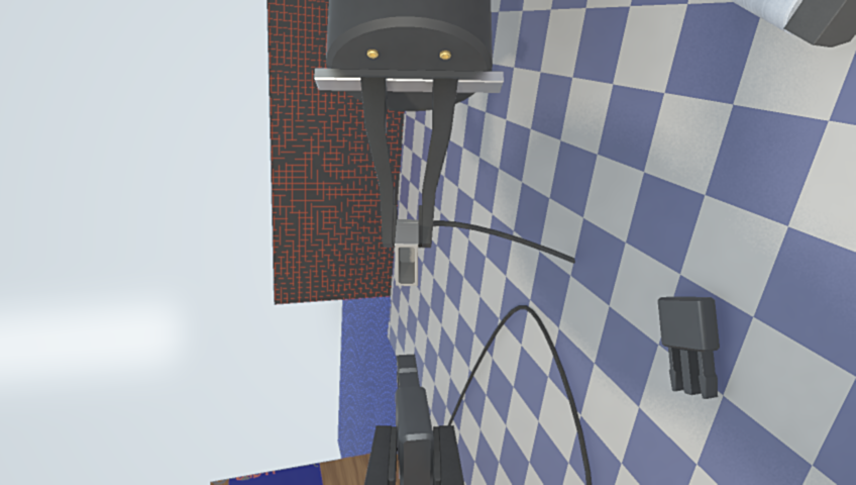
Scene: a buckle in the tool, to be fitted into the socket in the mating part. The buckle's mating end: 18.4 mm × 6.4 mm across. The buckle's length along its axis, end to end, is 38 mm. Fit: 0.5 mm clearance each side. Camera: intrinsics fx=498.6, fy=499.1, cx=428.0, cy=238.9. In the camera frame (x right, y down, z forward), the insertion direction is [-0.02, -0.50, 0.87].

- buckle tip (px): (405, 373)
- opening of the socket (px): (406, 265)
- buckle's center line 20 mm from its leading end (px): (411, 417)
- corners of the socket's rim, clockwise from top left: (397, 246), (415, 246), (414, 283), (398, 283)
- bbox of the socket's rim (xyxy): [397, 246, 415, 283]
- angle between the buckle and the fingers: 6 degrees
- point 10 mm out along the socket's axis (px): (406, 278)
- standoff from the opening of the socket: 59.1 mm
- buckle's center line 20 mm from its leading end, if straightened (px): (404, 420)
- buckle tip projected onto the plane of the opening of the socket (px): (409, 276)
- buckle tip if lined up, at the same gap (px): (402, 360)
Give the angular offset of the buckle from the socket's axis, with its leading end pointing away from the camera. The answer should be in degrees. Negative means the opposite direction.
+5
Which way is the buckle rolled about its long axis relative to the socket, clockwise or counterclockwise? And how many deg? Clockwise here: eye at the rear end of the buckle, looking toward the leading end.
0 degrees
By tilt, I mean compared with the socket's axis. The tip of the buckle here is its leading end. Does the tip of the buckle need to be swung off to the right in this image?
Yes.
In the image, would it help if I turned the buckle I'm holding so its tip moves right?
Yes
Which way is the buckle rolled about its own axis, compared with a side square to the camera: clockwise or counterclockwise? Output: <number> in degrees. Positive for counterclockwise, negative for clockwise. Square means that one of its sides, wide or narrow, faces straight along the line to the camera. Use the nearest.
-5
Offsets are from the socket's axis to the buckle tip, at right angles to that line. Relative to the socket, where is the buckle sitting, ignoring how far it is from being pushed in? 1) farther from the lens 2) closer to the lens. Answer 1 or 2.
1
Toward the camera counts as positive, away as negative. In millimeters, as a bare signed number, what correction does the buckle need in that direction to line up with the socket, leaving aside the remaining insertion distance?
5.9
